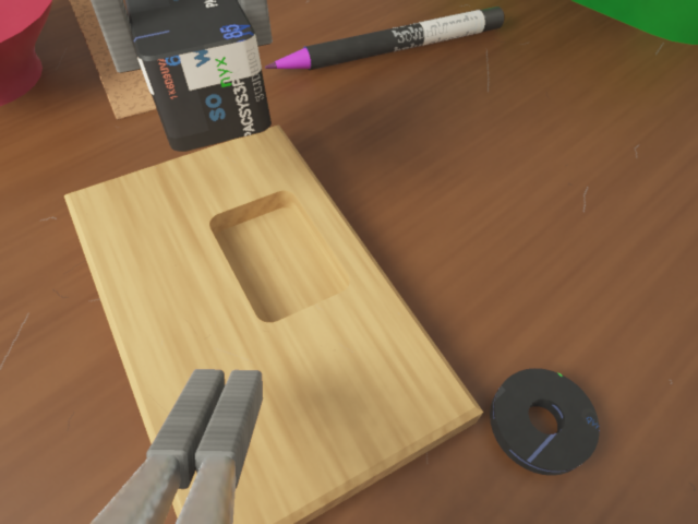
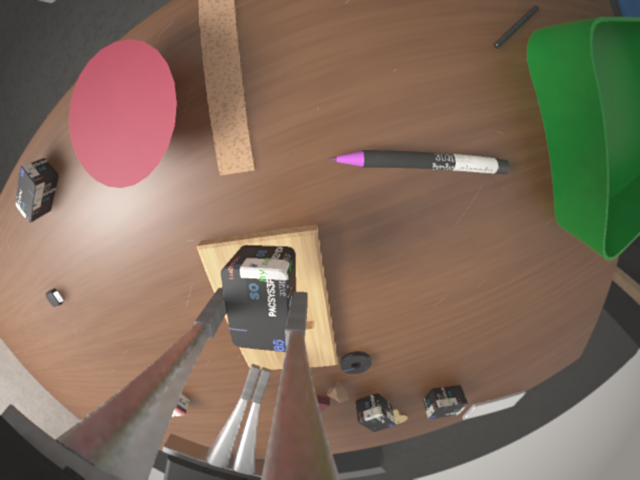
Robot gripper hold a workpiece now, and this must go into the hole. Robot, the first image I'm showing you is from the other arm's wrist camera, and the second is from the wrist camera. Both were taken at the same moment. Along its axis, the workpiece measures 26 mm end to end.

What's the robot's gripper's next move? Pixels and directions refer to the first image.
Tilt the workpiece's tail end 4 degrees right and 7 degrees toward the camera, pivoting on its leading end. Roll it 9 degrees counterclockwise, as seen from its tail end. Shift the workpiece 12 mm right and 36 mm toward the camera. Then slide it straight in.
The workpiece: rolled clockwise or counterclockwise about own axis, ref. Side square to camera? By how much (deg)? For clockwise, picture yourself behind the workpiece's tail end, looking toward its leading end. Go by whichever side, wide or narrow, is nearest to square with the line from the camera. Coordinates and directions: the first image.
2 degrees counterclockwise
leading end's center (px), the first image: (210, 103)
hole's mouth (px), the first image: (277, 250)
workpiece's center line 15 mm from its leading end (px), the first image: (196, 53)
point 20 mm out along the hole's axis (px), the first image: (272, 205)
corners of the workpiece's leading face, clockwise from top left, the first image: (156, 80), (239, 61), (272, 130), (175, 154)
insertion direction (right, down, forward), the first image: [-0.04, 0.57, 0.82]
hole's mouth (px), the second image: (290, 307)
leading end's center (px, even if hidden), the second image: (269, 284)
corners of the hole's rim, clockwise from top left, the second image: (261, 283), (307, 279), (317, 328), (277, 331)
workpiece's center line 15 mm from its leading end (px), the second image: (262, 299)
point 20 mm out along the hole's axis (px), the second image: (288, 329)
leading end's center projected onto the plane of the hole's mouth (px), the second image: (275, 257)
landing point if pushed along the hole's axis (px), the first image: (224, 168)
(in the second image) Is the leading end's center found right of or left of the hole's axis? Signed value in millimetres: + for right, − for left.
-14
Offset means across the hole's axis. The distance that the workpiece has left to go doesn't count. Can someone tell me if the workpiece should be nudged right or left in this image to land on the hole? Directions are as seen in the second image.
It should be nudged right.
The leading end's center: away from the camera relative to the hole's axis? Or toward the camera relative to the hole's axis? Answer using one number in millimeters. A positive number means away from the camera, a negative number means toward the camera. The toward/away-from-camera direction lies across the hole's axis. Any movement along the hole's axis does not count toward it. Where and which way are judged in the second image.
-36
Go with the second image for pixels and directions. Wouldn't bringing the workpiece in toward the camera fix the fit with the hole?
No
